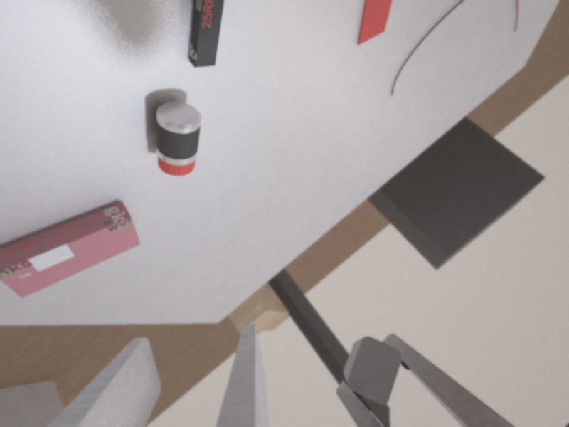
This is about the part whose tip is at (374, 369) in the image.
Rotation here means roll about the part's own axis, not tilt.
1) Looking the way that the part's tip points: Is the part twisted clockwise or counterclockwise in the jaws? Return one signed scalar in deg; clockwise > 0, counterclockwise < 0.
24
